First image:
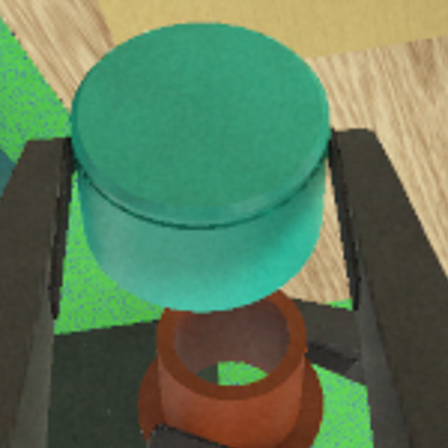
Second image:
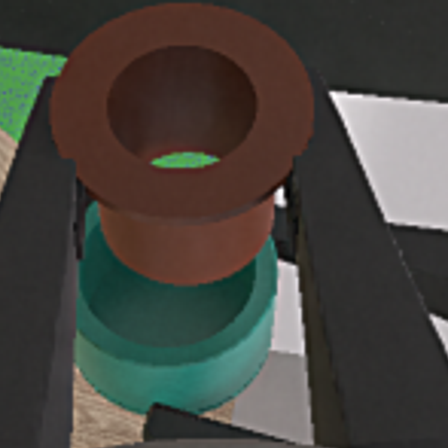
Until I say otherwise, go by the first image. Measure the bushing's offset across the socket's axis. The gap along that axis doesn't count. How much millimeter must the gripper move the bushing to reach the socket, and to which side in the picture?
4.3 mm to the left
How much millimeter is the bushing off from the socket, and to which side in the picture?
4.3 mm to the right
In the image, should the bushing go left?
Yes
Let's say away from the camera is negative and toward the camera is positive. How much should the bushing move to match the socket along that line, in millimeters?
-4.7 mm
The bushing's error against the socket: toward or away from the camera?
Toward
